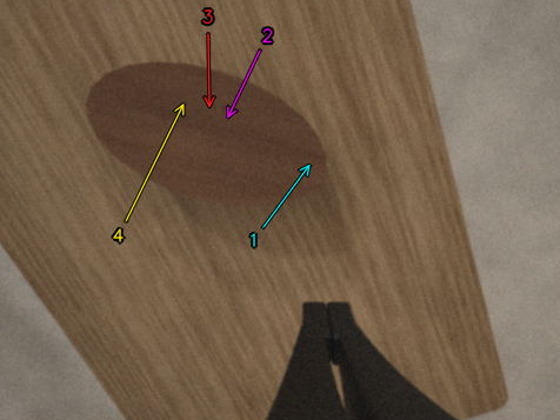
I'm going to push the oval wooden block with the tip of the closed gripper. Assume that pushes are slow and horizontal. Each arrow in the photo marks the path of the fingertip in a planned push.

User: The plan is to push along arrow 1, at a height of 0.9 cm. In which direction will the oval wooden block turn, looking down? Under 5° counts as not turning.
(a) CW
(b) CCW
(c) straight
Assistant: b
